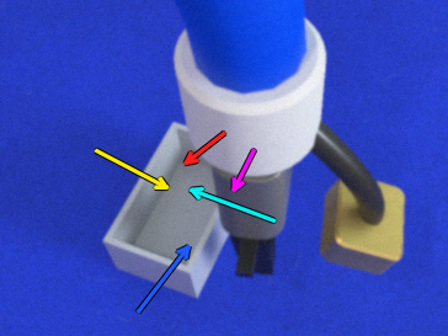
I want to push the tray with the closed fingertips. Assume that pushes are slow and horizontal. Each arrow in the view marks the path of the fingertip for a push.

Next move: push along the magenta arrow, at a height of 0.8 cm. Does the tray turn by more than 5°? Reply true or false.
true

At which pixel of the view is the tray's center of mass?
(185, 211)

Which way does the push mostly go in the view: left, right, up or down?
down

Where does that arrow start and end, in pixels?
From (253, 150) to (234, 189)
